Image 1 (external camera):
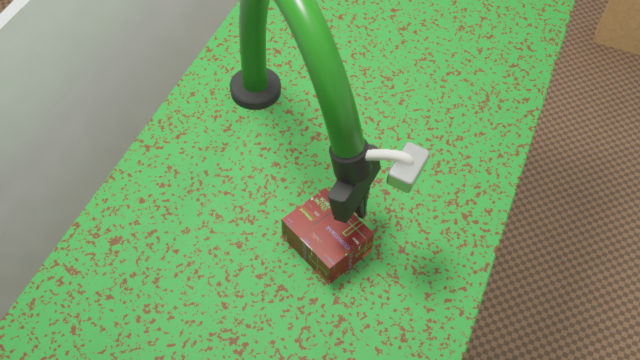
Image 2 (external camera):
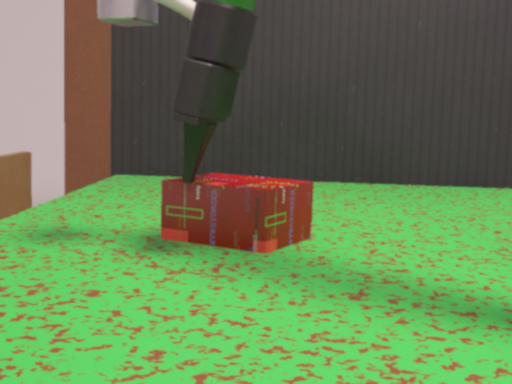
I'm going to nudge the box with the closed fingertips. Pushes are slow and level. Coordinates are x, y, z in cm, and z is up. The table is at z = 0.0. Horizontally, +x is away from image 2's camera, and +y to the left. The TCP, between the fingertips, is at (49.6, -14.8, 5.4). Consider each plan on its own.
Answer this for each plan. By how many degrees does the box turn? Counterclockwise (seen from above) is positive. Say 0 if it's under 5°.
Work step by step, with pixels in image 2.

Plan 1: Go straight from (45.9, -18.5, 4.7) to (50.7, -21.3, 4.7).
Center of mass: (238, 209)
Path: (228, 197) to (262, 191)
Looking along the push, its line passes 2.9 cm right of the center of mass.
Pushing on the right turns it counterclockwise.
Answer: 25

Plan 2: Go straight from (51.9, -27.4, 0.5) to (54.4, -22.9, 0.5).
Center of mass: (238, 209)
Path: (329, 237) to (278, 231)
Looking along the push, its line passes 3.3 cm right of the center of mass.
Pushing on the right turns it counterclockwise.
Answer: 16

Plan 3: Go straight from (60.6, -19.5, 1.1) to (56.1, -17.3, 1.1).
Center of mass: (238, 209)
Path: (242, 213) to (219, 219)
Looking along the push, its line passes 3.0 cm right of the center of mass.
Pushing on the right turns it counterclockwise.
Answer: 19

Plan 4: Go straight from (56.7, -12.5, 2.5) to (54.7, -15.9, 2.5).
Center of mass: (238, 209)
Path: (168, 203) to (203, 207)
The line of the push goes through the center of mass.
That leaves almost no lever to turn it.
Answer: 0

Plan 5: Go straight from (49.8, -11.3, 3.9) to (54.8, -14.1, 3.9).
Center of mass: (238, 209)
Path: (146, 197) to (184, 191)
Looking along the push, its line passes 5.3 cm left of the center of mass.
Pushing on the left turns it clockwise.
Answer: -27

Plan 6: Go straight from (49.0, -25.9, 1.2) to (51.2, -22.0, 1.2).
Center of mass: (238, 209)
Path: (316, 234) to (270, 229)
Looking along the push, its line passes 0.1 cm right of the center of mass.
That leaves almost no lever to turn it.
Answer: 0
